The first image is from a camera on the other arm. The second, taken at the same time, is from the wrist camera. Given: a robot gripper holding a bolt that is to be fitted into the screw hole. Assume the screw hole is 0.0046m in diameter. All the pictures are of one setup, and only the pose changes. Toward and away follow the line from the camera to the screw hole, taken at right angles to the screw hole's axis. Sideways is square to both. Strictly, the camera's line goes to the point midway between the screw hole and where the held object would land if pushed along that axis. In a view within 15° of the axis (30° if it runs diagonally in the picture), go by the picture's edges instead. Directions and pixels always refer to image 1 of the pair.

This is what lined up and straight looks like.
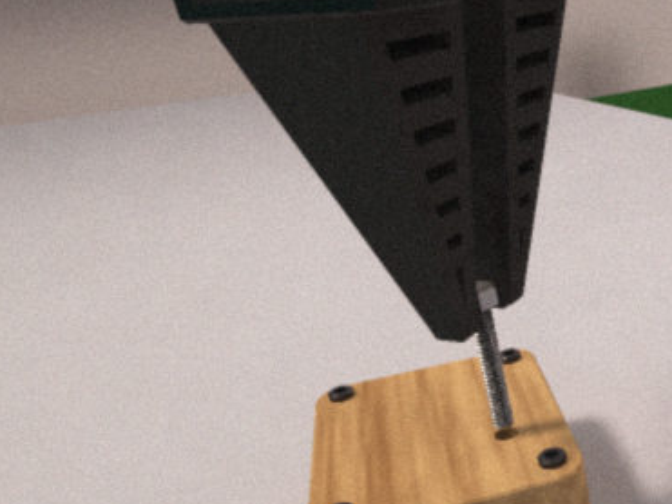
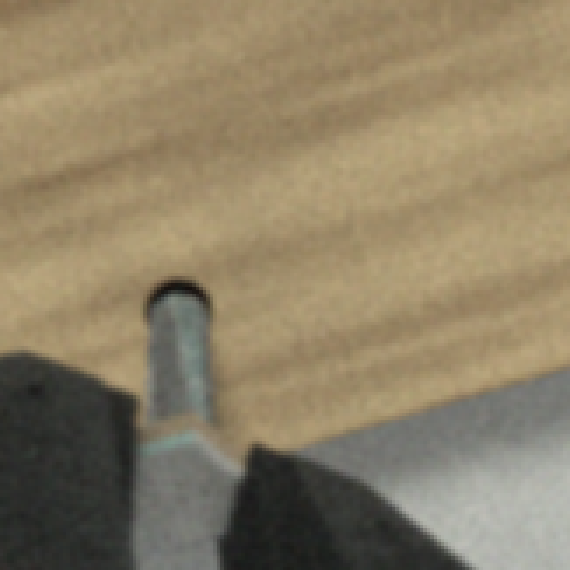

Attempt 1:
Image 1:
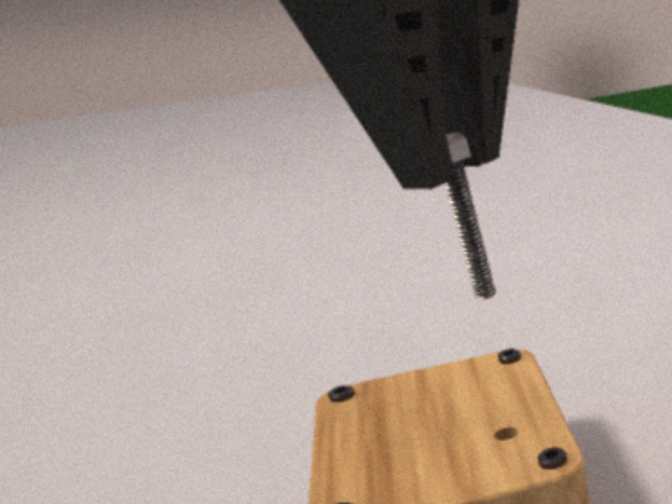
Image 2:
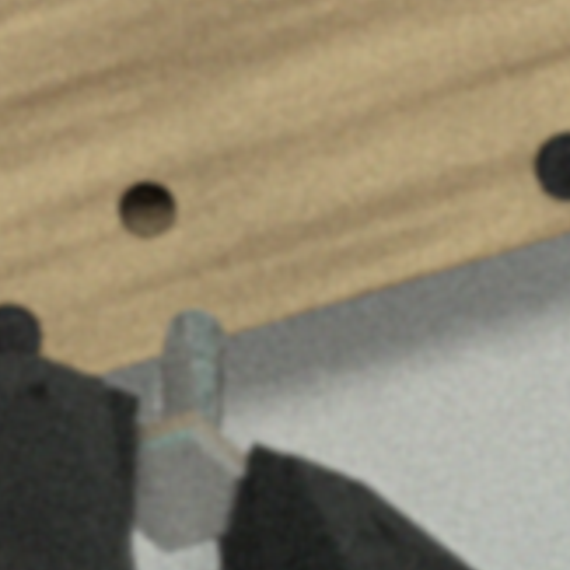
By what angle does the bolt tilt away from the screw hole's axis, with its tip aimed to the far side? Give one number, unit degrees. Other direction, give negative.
+1
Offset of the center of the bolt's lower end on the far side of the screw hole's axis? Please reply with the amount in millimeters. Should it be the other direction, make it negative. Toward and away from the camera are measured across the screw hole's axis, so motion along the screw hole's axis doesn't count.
+3.3
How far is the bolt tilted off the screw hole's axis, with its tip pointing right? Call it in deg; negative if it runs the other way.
+3
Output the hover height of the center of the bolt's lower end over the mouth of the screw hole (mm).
27.3

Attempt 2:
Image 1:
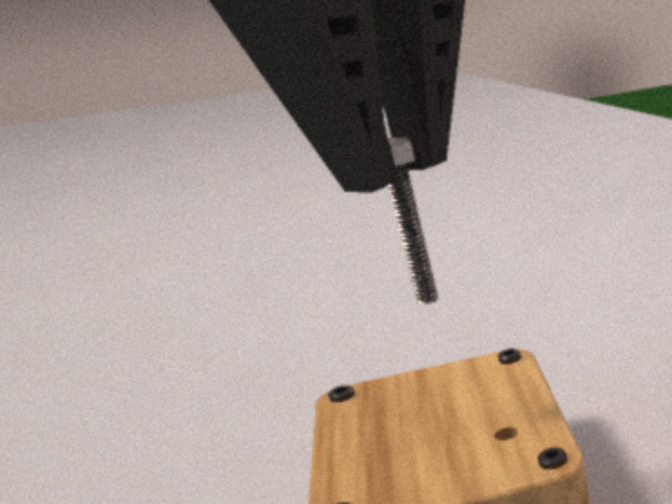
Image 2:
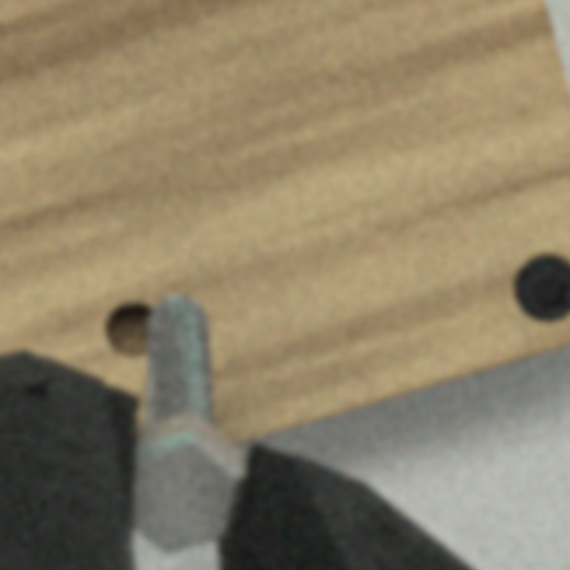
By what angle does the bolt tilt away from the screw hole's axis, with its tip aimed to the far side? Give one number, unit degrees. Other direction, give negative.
0
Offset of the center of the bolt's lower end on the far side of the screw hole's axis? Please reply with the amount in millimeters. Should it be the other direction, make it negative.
+6.0
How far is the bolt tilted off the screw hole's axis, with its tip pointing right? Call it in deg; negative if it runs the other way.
0
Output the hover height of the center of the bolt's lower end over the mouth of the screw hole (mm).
27.2

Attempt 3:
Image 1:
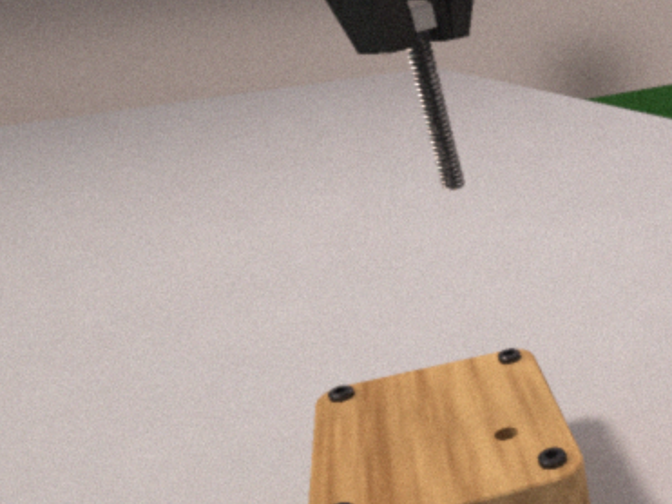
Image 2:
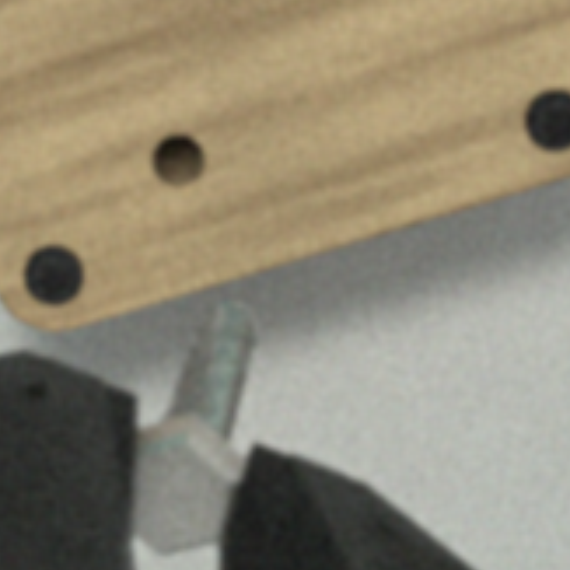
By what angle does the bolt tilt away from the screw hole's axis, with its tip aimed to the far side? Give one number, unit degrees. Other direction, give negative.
+7
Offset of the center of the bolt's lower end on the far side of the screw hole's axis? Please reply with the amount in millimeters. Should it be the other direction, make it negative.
+3.4
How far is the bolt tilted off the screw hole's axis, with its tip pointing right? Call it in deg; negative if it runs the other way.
+2
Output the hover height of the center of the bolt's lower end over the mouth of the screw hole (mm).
47.4

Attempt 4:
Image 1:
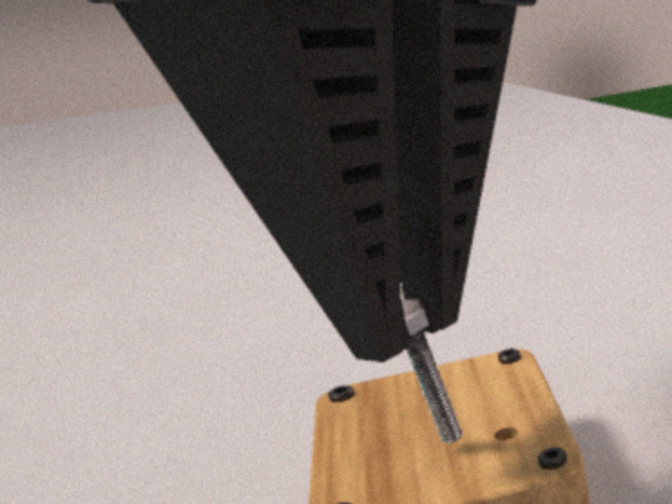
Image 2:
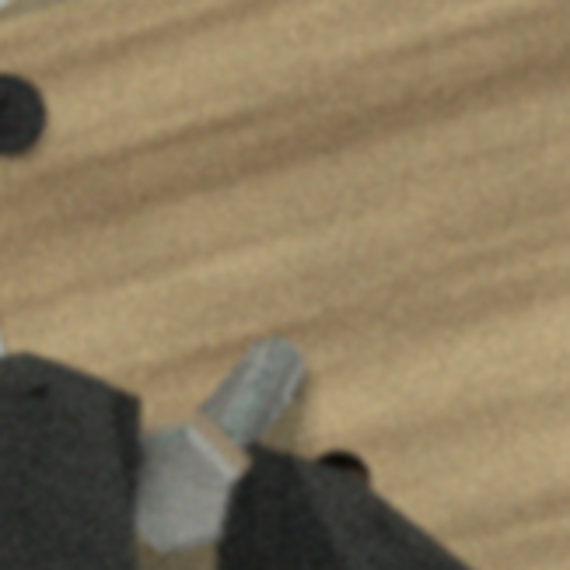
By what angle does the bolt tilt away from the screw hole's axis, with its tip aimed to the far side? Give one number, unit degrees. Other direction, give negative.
+7
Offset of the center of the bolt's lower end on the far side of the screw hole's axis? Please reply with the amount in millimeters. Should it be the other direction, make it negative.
-1.5
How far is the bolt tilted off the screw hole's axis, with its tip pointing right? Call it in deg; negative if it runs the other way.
+5
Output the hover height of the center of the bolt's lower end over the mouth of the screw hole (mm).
2.9
